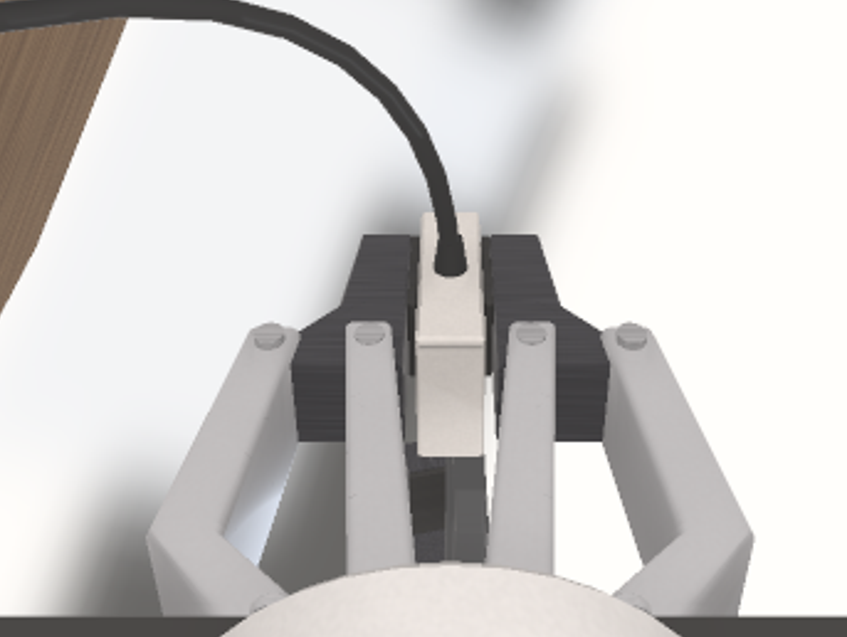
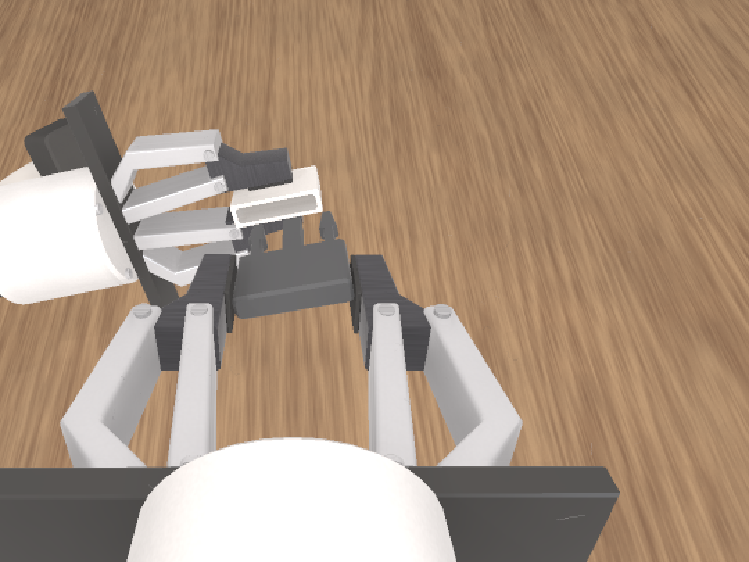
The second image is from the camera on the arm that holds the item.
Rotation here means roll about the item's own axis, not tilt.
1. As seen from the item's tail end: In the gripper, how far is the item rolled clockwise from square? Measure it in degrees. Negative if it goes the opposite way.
-12
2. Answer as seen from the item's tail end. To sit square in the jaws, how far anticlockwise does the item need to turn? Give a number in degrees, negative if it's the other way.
-12
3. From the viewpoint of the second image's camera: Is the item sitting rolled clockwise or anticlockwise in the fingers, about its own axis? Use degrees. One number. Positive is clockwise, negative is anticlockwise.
-12
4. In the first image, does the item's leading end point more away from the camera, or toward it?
Toward
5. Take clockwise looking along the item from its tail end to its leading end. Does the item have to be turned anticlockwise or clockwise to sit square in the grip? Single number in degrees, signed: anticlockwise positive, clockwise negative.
-12
